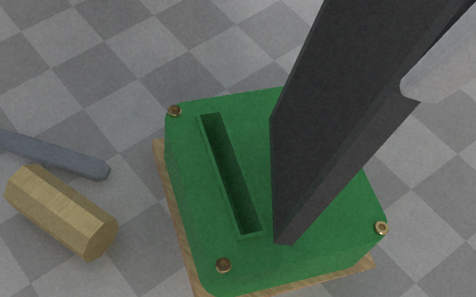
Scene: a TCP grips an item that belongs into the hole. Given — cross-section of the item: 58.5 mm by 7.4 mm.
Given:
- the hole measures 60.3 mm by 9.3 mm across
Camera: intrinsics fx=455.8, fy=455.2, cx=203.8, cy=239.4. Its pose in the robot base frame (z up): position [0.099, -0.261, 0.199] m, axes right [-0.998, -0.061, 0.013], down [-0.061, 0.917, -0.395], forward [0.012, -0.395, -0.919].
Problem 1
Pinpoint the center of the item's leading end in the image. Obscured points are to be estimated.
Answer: (279, 179)
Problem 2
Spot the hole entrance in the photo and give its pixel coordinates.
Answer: (229, 169)
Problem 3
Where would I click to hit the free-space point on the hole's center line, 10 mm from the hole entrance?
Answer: (233, 155)
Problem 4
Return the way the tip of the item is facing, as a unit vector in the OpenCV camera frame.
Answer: [-0.17, 0.39, 0.90]
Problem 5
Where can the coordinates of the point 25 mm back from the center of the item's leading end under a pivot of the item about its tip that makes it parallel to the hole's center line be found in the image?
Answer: (296, 141)
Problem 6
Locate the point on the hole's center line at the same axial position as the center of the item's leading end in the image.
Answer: (231, 162)
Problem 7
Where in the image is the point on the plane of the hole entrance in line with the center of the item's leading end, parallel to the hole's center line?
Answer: (276, 186)
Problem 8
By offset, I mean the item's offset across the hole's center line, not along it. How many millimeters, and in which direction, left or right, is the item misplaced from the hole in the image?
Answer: 21 mm, right
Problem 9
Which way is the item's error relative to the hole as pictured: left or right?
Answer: Right
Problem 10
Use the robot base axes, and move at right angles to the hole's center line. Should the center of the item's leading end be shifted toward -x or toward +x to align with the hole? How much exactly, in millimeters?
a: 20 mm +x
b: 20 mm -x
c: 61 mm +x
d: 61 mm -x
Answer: a
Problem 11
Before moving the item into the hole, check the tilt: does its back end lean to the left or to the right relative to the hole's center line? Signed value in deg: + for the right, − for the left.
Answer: 4
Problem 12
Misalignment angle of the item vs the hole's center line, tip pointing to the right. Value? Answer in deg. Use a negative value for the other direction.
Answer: -4
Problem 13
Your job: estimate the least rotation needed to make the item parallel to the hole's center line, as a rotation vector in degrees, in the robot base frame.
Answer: [1, 4, 0]
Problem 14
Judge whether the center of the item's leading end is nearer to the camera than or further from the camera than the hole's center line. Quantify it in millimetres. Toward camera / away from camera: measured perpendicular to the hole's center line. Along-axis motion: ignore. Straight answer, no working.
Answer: 0 mm
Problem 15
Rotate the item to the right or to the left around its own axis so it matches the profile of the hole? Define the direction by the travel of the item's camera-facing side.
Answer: right
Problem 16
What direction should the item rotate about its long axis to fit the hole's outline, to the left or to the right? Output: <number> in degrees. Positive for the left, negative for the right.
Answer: -17
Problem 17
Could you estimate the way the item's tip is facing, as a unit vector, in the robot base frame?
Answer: [0.15, 0.01, -0.99]
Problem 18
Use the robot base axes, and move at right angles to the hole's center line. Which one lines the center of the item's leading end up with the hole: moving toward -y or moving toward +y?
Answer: -y
